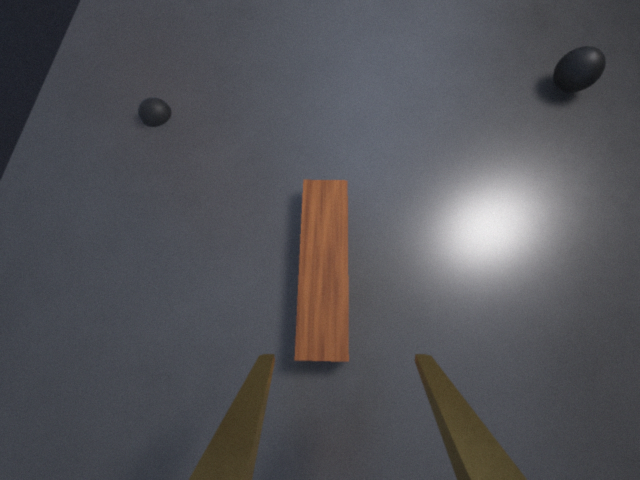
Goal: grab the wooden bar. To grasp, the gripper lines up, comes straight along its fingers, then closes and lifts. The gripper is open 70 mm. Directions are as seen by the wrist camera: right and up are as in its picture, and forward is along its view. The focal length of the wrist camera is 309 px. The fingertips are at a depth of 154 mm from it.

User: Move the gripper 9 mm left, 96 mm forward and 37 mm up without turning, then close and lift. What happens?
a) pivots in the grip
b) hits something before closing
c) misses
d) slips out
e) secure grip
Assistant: e
